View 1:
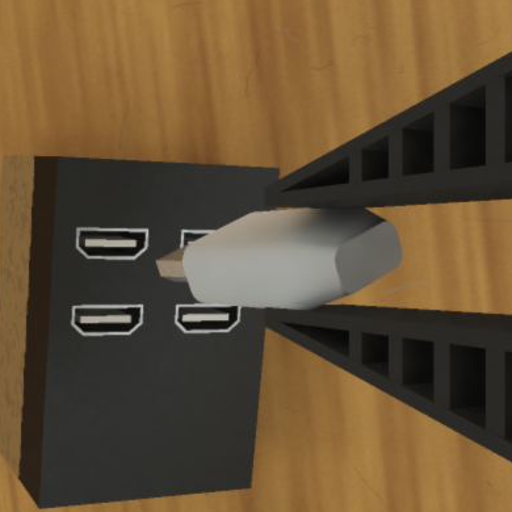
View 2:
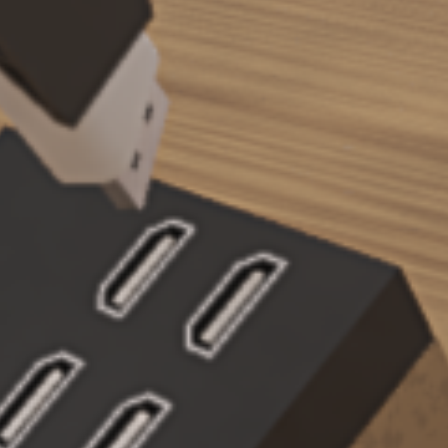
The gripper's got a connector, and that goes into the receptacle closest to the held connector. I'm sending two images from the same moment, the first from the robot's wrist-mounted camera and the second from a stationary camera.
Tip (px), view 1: (191, 256)
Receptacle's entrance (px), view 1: (112, 243)
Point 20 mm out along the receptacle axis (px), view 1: (158, 256)
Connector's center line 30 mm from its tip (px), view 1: (340, 256)
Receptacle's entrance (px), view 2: (230, 302)
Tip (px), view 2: (138, 156)
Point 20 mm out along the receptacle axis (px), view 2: (168, 199)
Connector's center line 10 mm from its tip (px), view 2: (103, 109)
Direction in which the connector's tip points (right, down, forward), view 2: [0.50, 0.41, 0.77]
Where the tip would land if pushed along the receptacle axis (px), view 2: (232, 311)
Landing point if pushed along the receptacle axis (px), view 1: (117, 237)

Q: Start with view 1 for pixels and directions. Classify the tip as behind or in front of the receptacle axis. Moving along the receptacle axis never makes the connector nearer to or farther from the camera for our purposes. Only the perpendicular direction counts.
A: Behind

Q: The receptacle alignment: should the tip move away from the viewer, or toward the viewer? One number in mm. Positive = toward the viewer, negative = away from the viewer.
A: +0.8

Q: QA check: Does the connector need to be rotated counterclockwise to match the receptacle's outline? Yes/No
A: No

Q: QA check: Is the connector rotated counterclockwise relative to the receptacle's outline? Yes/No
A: Yes

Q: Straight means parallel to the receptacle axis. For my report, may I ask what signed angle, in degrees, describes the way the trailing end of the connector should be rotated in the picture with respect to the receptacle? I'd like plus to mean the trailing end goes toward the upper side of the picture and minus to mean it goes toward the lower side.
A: -9.1°

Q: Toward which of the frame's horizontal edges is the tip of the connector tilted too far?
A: Toward the bottom edge

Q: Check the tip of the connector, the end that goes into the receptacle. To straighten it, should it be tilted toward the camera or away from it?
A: Away from it

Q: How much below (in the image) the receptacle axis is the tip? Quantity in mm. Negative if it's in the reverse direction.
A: -1.4
